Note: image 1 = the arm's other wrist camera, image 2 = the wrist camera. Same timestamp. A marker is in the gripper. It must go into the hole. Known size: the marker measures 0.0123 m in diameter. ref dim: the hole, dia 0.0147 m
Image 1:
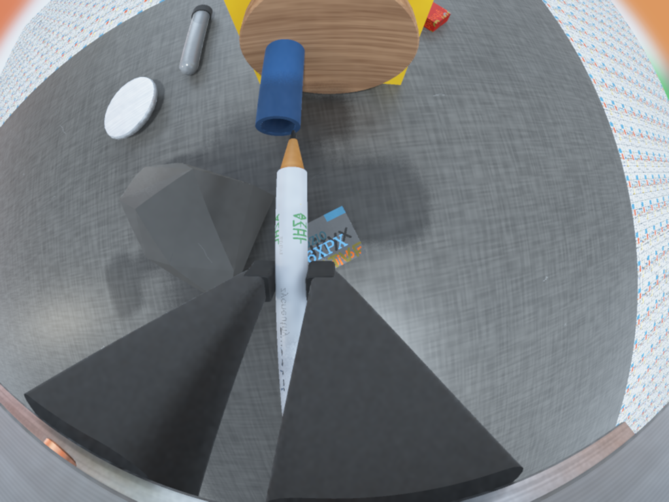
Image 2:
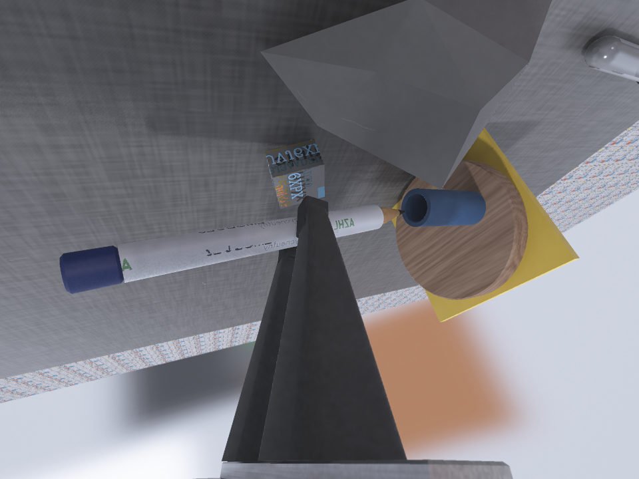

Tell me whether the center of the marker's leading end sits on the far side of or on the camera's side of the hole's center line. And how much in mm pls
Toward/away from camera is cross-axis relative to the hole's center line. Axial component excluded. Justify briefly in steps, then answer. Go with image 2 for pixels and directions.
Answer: Image 2: leading end at (403, 211), hole at (415, 207)
Image 1: leading end at (293, 130), hole at (277, 126)
Let g be the gap along the axis, d the offset away from image 2's camera, and s the offset downward in image 2
s ≈ 2.0 mm
In image 2 it looks 5.8 mm out along the axis: 0.68 g + 0.73 d - 0.01 s = 5.8
In image 1 it looks 7.0 mm across the axis (right is positive): 0.92 d + 0.39 s = 7.0
Solving: g = 1.3 mm, d = 6.8 mm
=> Far side, 6.8 mm

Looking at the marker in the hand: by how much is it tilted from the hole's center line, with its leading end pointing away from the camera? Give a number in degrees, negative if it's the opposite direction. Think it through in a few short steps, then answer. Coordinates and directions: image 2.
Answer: If it were straight, the marker would be seen about 45° from end-on
It's seen about 42° from end-on
Its tail end leans 45 - 42 = 3° towards the camera, so its leading end points away from the camera
=> 3

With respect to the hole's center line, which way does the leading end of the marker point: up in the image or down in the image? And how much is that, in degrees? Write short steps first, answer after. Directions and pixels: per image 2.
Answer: Leading end at (403, 211)
50 mm back along its center line: (327, 225)
If it were straight, that would be at (323, 211)
The difference has a component of 14.1 px down in the image
At about 2.21 px/mm, that's 14.1 / 2.21 = 6.4 mm
Its tail end leans asin(6.4 / 50) = 7° that way, so its leading end points up in the image
=> Up, 7°
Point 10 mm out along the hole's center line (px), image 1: (276, 147)
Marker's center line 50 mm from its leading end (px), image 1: (291, 243)
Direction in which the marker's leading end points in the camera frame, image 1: [-0.03, -0.99, 0.16]
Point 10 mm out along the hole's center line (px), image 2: (401, 207)
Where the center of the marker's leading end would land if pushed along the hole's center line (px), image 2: (405, 211)
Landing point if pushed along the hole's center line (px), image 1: (293, 128)
